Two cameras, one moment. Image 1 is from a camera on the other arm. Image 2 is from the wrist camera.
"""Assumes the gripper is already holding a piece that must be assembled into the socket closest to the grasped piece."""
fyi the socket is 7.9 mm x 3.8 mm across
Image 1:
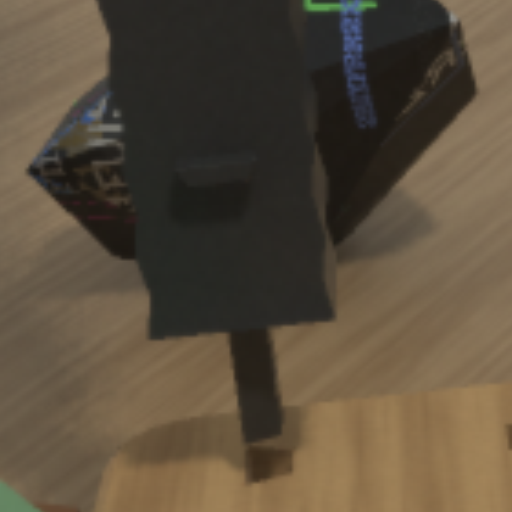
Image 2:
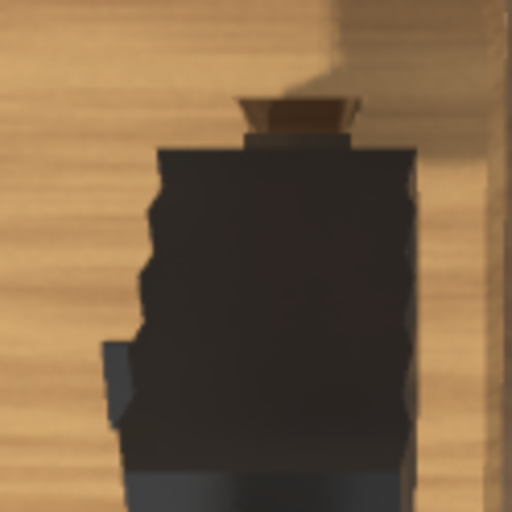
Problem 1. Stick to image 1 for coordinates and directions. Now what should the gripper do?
It's lined up and straight, so push it straight in.
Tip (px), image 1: (264, 427)
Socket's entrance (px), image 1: (269, 462)
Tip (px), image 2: (299, 152)
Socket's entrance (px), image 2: (300, 126)
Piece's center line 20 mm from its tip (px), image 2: (285, 337)
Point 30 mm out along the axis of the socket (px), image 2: (279, 408)
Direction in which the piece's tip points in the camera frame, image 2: [-0.01, -0.69, 0.72]
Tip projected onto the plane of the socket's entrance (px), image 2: (300, 126)
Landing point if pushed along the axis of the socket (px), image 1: (269, 462)
